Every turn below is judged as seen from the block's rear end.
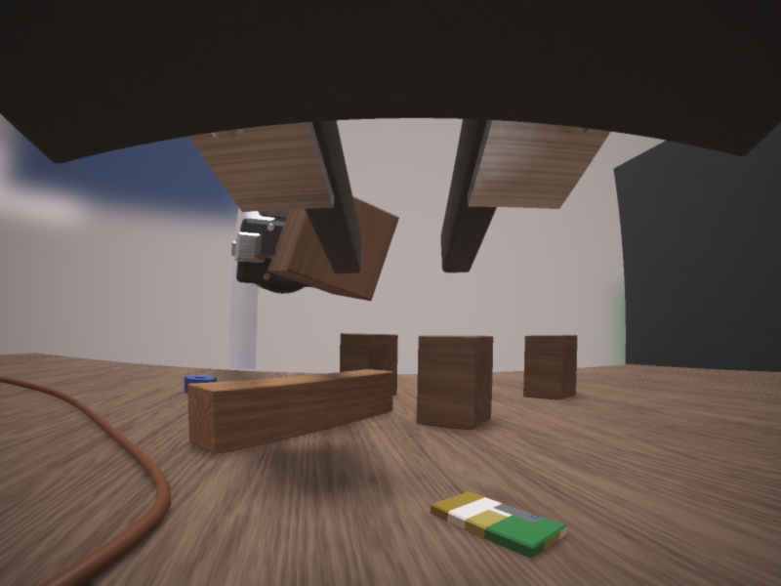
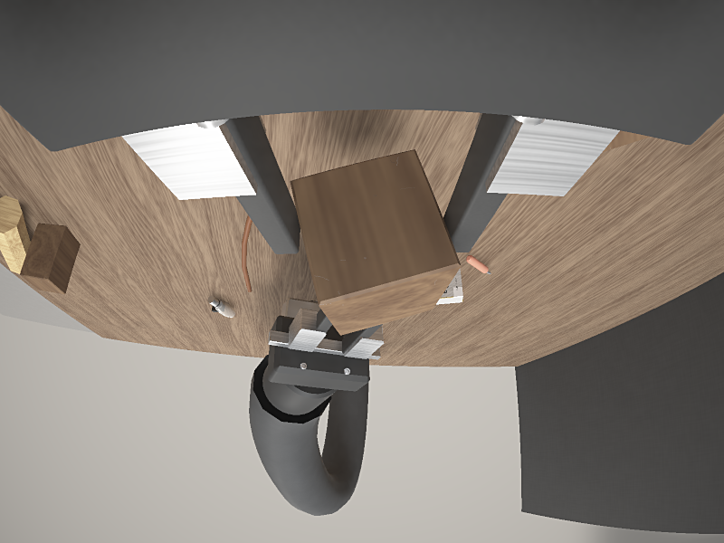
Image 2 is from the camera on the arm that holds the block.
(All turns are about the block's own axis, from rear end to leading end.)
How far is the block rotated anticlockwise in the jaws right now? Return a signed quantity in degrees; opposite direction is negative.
+15
